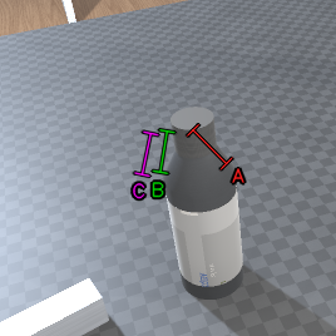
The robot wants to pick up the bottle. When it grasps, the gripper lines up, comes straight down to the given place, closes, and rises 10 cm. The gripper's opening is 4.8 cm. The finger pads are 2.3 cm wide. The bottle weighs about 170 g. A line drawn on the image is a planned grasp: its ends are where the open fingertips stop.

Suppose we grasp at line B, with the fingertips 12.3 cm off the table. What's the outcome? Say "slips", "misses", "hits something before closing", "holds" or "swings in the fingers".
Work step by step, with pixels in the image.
Open fingertips: [167, 131] and [160, 172]
Way in: clear.
The fingers overlap it by 2.4 cm from their tips.
They meet a corner or a slope.
That's too steep for friction to hold.
Answer: slips
